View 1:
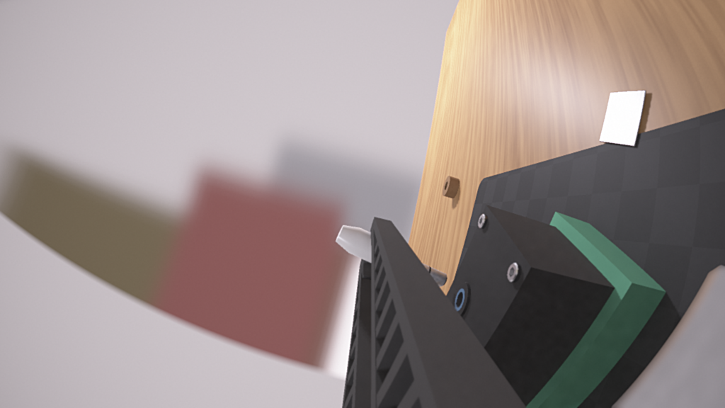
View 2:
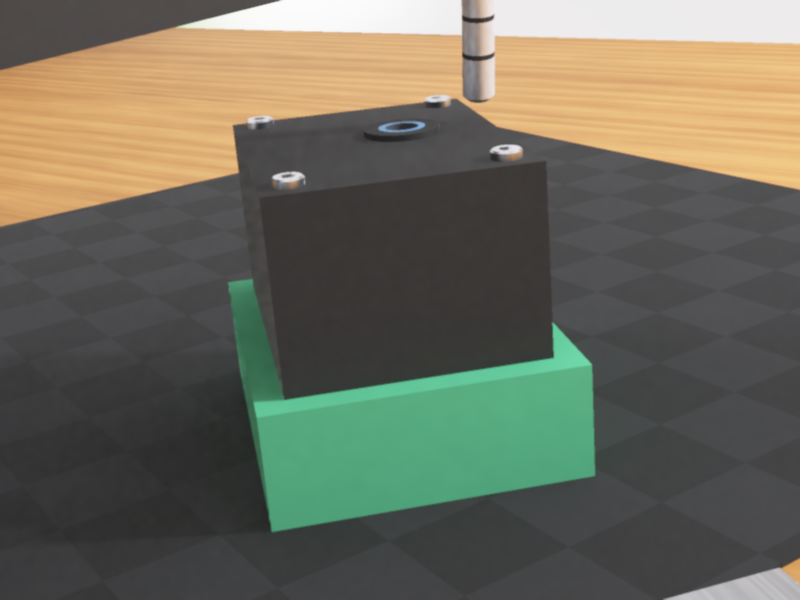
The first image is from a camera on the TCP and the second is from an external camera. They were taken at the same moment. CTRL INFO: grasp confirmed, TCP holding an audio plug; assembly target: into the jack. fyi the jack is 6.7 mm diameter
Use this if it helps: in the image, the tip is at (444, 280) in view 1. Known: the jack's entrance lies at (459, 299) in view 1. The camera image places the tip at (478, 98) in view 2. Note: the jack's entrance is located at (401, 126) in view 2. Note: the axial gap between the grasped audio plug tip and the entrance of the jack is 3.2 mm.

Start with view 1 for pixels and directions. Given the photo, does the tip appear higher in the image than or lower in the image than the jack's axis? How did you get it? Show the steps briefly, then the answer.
Tip at (444, 280), jack at (459, 299)
Gap along the axis ≈ 3.2 mm
Pushed straight in, it lands at (451, 282)
Its miss has a component of 14.9 px toward the top of the picture
Scale that way ≈ 2.34 px/mm
Offset = 14.9 / 2.34 = 6.4 mm
Answer: Higher
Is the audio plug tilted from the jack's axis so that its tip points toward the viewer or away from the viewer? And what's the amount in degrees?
6° away
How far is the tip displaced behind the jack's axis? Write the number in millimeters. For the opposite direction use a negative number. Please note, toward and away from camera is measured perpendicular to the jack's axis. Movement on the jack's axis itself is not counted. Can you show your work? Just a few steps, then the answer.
View 1: tip at (444, 280), jack at (459, 299)
View 2: tip at (478, 98), jack at (401, 126)
Let g be the gap along the axis, d the offset away from view 1's camera, and s the offset downward in view 1
s ≈ -6.4 mm
In view 1 it looks 8.6 mm out along the axis: 0.93 g + 0.37 d + 0.01 s = 8.6
In view 2 it looks 15.7 mm across the axis (right is positive): 0.74 d - 0.67 s = 15.7
Solving: g = 3.2 mm, d = 15.4 mm
Answer: 15.4
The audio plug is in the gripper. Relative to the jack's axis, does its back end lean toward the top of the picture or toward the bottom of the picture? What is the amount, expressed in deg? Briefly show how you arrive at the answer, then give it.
Tip at (444, 280)
50 mm back along its center line: (342, 234)
If it were straight, that would be at (335, 252)
The difference has a component of 18.7 px toward the top of the picture
At about 2.35 px/mm, that's 18.7 / 2.35 = 8.0 mm
Its back end leans asin(8.0 / 50) = 9° that way, so its tip points toward the bottom of the picture
Answer: 9° up
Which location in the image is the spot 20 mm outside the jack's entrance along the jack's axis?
(413, 289)
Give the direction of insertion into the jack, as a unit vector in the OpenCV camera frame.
[0.96, 0.27, 0.01]
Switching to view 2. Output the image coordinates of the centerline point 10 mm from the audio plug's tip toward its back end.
(478, 50)
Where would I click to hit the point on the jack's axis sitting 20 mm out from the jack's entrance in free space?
(393, 23)
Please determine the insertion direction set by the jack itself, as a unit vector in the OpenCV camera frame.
[0.08, 0.94, 0.34]
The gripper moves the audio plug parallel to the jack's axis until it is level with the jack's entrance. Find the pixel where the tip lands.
(479, 114)
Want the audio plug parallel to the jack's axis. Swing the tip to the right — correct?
Yes
